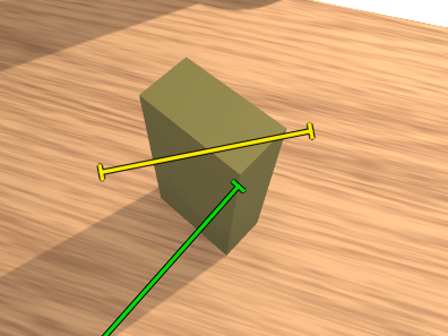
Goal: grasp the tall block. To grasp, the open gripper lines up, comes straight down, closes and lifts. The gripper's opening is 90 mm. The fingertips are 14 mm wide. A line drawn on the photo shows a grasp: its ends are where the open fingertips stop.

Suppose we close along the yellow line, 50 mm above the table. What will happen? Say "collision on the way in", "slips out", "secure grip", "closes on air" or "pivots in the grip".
secure grip
